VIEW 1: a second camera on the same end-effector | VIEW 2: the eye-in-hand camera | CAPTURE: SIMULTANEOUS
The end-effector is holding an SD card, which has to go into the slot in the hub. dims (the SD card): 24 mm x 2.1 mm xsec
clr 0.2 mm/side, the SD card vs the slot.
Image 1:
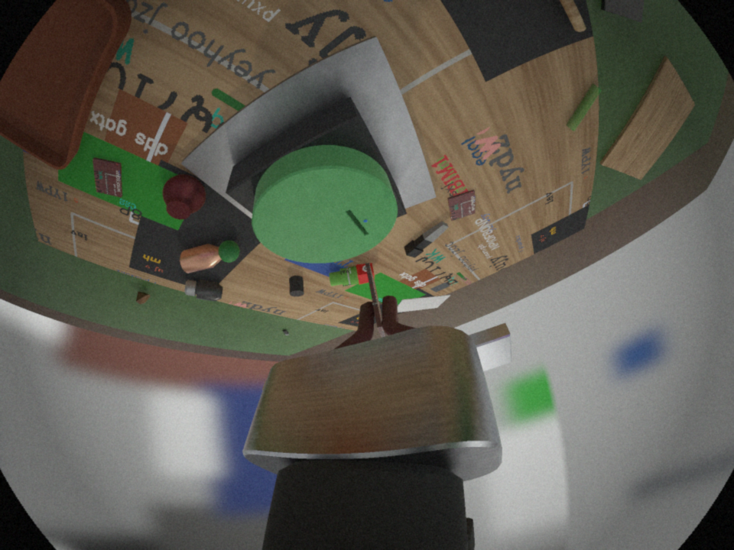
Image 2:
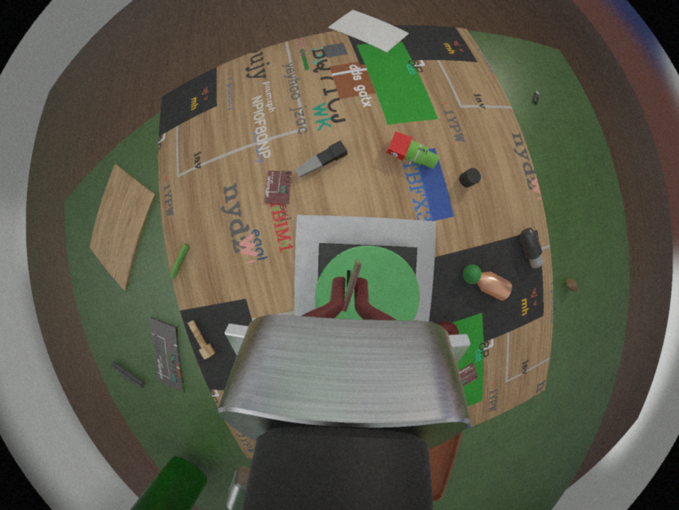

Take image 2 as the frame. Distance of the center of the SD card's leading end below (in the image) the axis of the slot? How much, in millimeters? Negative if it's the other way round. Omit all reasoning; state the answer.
-10.3
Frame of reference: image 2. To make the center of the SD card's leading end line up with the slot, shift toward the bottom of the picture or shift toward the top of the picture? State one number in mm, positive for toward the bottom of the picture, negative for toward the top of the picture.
+10.3
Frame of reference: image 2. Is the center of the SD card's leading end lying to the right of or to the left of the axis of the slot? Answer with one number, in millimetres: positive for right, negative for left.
+2.2
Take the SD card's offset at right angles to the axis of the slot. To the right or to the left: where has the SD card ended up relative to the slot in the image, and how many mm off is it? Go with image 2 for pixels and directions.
To the right, 2.2 mm
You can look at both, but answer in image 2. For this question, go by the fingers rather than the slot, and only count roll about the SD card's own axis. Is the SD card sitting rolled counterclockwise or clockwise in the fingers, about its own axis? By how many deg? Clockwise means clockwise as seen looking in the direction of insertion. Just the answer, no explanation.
15° clockwise
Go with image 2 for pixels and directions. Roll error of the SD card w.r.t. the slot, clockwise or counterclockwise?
Clockwise
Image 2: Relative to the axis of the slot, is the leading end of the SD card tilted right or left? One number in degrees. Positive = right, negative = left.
0
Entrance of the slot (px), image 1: (357, 223)
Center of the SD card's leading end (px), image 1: (370, 274)
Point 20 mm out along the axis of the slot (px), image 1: (363, 254)
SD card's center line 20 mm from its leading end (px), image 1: (377, 309)
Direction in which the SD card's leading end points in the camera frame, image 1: [-0.17, -0.87, 0.46]
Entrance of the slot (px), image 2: (348, 287)
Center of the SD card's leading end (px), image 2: (351, 278)
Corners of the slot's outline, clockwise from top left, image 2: (347, 270), (350, 270), (349, 303), (345, 303)
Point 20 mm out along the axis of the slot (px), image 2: (347, 293)
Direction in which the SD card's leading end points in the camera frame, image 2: [0.04, -0.05, 1.00]
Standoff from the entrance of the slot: 25.9 mm
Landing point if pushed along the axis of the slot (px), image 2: (351, 273)
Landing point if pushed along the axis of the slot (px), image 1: (362, 234)
